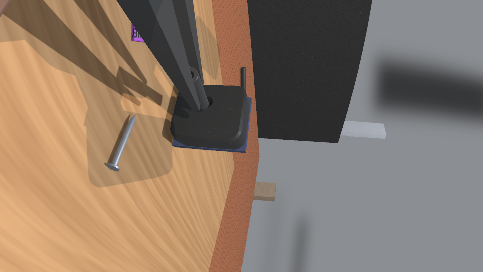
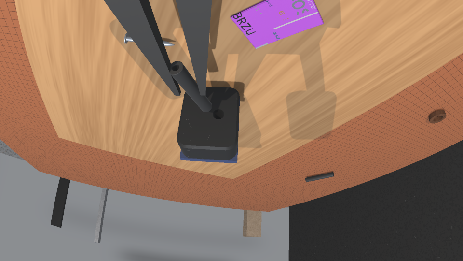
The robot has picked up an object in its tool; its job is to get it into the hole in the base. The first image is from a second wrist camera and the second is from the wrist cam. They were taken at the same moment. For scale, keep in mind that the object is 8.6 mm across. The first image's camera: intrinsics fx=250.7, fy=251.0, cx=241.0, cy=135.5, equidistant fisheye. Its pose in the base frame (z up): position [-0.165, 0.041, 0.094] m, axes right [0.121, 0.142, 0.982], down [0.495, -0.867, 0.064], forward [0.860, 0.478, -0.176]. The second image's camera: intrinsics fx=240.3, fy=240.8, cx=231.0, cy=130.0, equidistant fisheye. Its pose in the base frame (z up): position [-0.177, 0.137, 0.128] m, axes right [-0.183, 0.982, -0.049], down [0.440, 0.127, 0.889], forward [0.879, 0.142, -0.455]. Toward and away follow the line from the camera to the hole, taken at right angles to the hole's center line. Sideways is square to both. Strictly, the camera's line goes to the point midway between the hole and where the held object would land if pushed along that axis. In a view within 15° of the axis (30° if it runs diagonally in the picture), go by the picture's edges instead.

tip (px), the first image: (202, 103)
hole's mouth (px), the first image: (207, 101)
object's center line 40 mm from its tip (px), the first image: (194, 85)
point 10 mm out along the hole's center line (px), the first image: (203, 95)
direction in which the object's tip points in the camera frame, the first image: [-0.04, 0.13, 0.99]
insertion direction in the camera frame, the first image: [0.15, 0.33, 0.93]
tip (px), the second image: (206, 106)
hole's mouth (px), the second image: (218, 114)
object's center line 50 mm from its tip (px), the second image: (180, 74)
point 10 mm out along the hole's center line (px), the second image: (217, 107)
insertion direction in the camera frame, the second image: [0.00, 0.46, 0.89]
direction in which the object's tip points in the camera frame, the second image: [0.19, 0.27, 0.94]
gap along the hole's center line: 13 mm
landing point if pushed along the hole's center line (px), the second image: (207, 115)
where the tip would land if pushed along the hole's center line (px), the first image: (207, 111)

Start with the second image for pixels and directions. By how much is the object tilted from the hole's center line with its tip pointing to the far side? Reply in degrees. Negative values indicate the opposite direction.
9

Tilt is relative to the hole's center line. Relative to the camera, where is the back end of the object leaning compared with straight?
Toward the camera

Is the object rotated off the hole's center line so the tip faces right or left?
right

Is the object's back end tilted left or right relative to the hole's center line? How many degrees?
left, 13°

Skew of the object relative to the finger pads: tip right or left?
right

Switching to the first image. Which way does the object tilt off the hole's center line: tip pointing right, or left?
left

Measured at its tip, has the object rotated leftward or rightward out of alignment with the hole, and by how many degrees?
Leftward, 3°
